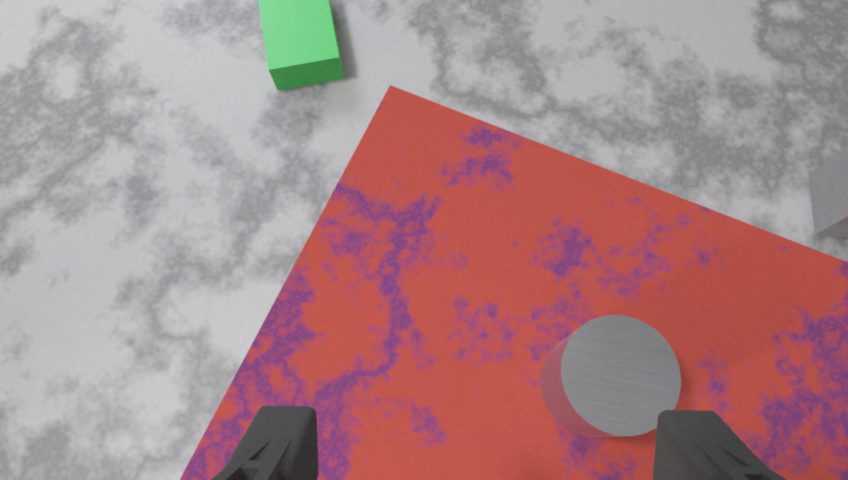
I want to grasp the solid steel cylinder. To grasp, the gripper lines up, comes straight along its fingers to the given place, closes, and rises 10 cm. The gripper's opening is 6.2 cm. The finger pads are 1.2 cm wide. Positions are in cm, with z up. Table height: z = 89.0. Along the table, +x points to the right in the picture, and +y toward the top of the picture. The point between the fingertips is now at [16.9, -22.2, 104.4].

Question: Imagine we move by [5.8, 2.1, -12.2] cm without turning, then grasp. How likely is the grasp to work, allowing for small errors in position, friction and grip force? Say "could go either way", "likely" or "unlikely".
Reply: likely

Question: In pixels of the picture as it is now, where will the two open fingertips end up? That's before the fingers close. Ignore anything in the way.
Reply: [527, 385] and [689, 386]

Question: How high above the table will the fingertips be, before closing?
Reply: 3.1 cm

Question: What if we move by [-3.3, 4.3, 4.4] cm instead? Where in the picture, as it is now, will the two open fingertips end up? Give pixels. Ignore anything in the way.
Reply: [40, 119] and [486, 121]

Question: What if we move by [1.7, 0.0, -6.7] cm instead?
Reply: [416, 441] and [632, 444]

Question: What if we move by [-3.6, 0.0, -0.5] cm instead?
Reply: [139, 442] and [458, 446]

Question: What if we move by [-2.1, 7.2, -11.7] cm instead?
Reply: [326, 255] and [479, 256]

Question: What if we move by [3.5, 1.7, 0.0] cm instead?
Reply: [501, 350] and [825, 353]
